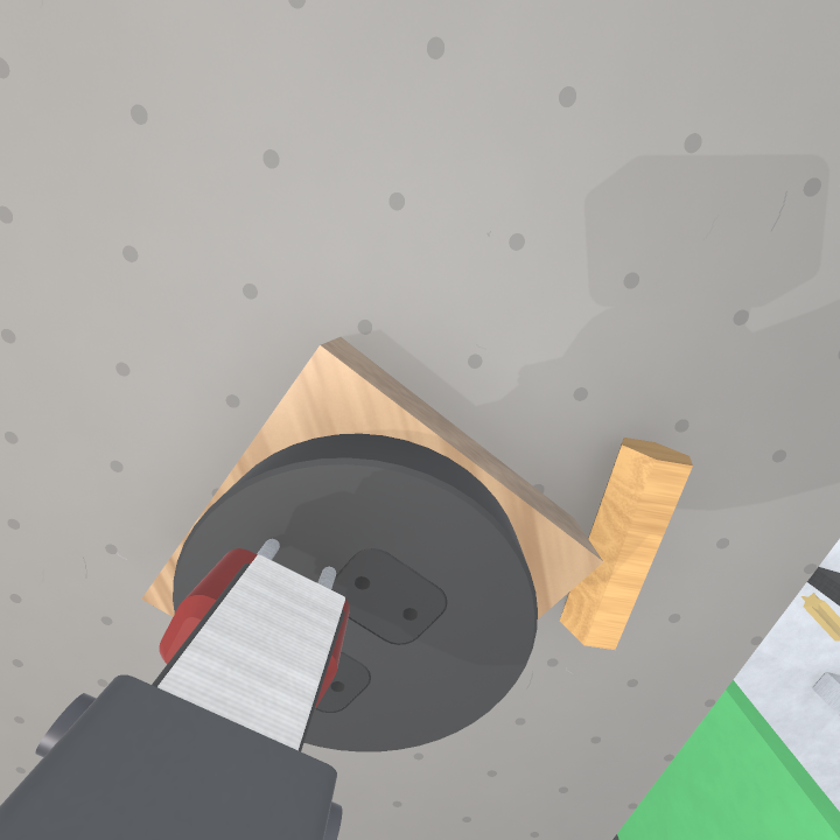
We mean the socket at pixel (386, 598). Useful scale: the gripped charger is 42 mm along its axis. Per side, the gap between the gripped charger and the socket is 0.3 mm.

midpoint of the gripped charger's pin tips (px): (301, 558)
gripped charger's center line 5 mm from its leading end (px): (296, 567)
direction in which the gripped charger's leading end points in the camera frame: [-0.05, -0.15, 0.99]
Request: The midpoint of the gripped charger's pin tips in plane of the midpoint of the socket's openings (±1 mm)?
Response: yes
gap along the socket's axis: 1 mm
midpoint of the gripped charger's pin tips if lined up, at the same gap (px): (386, 600)
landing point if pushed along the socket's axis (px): (302, 557)
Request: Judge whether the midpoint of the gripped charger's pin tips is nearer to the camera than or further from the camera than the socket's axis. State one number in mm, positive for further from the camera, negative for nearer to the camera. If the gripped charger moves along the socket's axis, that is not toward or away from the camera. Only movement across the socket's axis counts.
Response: -7
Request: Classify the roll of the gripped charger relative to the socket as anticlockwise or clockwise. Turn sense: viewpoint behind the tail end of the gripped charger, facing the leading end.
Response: anticlockwise
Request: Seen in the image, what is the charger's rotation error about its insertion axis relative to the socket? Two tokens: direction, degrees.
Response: anticlockwise 9
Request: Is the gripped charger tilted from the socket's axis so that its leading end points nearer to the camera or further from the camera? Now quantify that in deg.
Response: further, 10 deg
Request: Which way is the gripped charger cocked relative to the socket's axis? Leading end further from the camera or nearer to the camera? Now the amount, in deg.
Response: further, 10 deg
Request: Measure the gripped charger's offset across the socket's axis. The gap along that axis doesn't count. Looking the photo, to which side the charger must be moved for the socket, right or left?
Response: Right
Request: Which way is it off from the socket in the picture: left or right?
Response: Left
